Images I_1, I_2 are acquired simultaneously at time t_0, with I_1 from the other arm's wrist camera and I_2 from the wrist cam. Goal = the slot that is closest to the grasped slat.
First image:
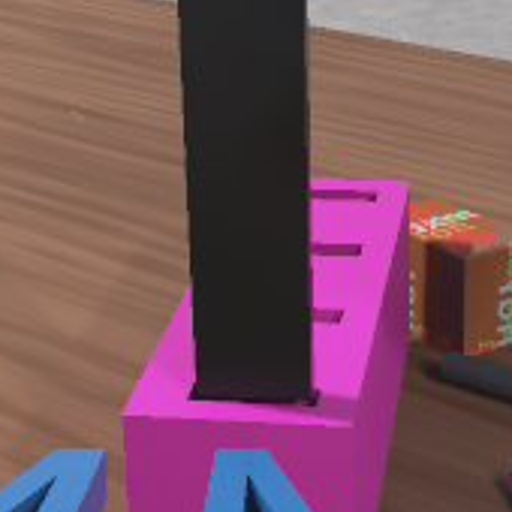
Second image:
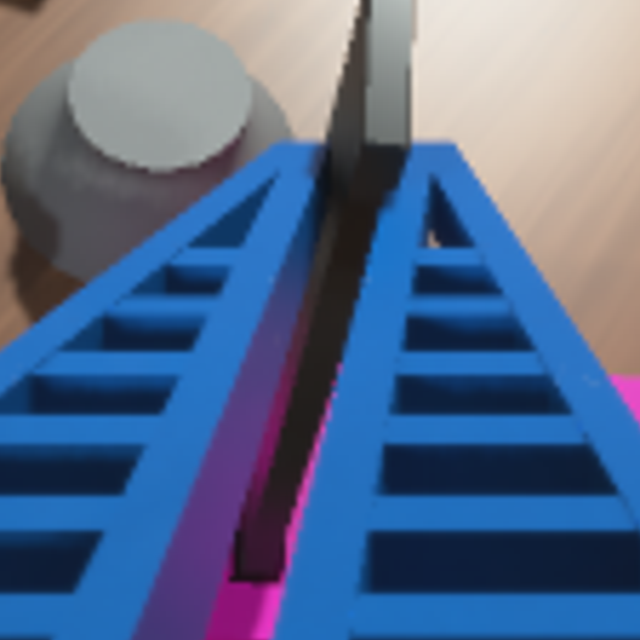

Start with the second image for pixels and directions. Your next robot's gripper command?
It's lined up and straight, so push it straight in.
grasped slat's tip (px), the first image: [255, 393]
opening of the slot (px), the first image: [254, 394]
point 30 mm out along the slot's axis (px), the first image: [247, 190]
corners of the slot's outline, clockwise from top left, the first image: [194, 382], [321, 388], [316, 406], [186, 399]
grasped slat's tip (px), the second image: [262, 497]
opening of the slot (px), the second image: [263, 496]
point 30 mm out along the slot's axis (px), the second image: [298, 365]
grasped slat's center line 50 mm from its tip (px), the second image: [330, 258]
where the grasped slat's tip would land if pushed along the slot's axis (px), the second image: [262, 498]
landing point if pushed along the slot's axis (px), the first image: [255, 394]
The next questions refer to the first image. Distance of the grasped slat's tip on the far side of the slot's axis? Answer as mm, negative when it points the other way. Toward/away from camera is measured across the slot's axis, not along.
-0.1
